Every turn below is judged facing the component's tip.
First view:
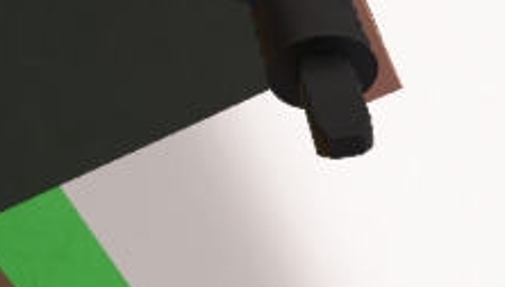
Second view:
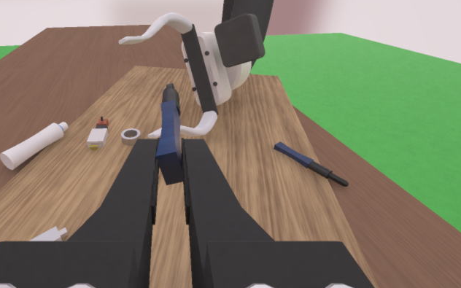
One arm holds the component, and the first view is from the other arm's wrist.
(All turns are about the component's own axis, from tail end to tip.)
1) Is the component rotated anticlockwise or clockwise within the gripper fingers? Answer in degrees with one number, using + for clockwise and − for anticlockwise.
16
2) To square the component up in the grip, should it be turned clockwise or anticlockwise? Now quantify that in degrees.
anticlockwise, 16°
